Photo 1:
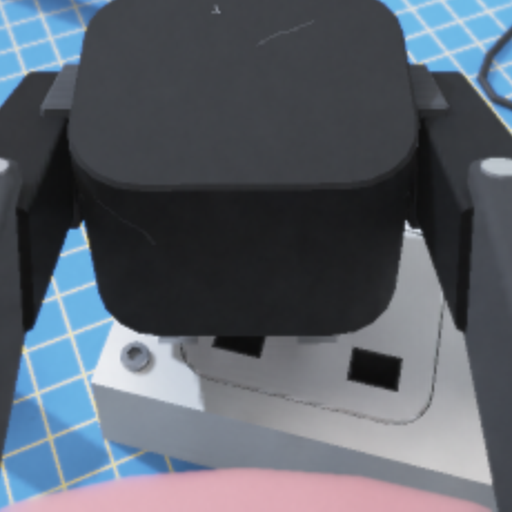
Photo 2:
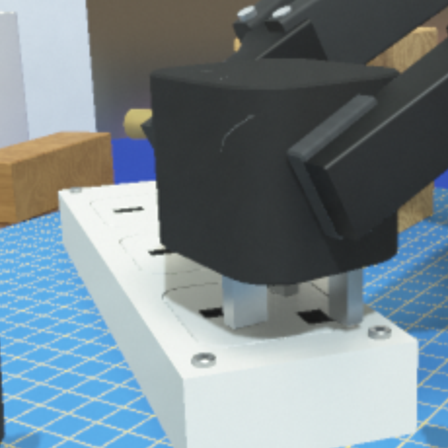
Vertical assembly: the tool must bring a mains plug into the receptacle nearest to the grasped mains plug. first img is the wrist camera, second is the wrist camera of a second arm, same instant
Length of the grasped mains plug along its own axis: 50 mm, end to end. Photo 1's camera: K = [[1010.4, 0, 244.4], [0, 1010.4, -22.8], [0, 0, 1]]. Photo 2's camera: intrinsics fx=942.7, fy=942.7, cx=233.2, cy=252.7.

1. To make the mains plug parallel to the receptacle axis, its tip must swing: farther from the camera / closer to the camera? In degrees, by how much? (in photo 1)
0°

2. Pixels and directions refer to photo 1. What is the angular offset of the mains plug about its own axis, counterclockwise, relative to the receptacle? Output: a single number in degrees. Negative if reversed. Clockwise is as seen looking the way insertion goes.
15

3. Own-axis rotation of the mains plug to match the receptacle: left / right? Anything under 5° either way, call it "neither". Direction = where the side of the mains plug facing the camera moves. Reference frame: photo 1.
Left

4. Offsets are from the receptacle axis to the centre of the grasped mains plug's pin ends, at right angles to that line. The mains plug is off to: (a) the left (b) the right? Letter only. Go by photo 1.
a

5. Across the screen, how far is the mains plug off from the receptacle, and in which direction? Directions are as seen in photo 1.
12.0 mm to the left

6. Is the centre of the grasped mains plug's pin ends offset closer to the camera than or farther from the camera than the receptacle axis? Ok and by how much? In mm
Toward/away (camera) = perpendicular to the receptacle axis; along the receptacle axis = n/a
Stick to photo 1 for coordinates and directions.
Farther, 1.7 mm

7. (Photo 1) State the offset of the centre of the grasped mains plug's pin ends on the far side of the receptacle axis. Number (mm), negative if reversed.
1.7

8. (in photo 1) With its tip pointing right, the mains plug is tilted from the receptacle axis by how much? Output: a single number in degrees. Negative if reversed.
1
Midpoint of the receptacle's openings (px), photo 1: (318, 300)
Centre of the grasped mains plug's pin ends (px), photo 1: (247, 281)
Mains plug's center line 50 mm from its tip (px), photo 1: (243, 76)
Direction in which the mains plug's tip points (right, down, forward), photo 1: [0.01, 0.75, 0.66]
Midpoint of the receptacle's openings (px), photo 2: (255, 306)
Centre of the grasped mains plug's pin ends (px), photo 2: (276, 316)
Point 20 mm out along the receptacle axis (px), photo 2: (252, 218)
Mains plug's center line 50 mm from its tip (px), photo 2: (270, 72)
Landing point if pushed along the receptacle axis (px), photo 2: (276, 324)
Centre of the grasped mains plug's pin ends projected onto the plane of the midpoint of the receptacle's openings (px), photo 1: (247, 287)

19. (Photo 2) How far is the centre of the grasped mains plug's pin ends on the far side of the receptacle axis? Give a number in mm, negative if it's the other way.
-11.3

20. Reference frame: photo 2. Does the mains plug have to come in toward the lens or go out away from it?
out
